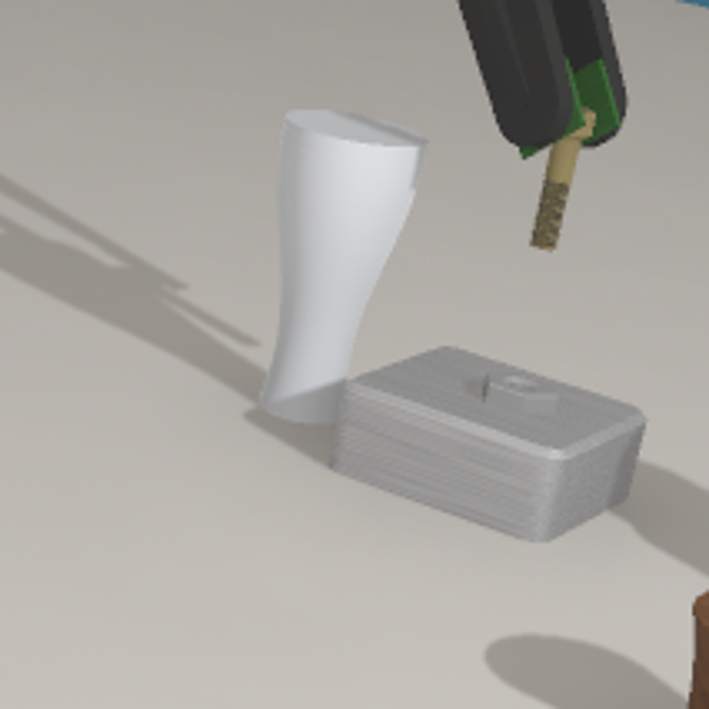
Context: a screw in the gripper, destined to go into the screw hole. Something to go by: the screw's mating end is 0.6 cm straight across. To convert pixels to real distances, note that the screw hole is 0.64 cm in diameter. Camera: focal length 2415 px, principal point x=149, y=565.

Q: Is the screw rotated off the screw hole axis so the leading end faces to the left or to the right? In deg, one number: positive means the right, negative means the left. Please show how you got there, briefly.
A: Leading end at x=542, y=246
20 mm back along its center line: x=563, y=153
If it were straight, that would be at x=563, y=153
The difference has a component of 0.0 px to the left
At about 4.87 px/mm, that's 0.0 / 4.87 = 0.0 mm
Its top leans asin(0.0 / 20) = 0° that way
Answer: 0

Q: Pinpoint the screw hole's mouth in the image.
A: x=522, y=383

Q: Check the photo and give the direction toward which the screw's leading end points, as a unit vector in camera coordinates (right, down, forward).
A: [-0.16, 0.92, 0.37]

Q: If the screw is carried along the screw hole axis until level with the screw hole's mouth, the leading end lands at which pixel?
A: x=513, y=374
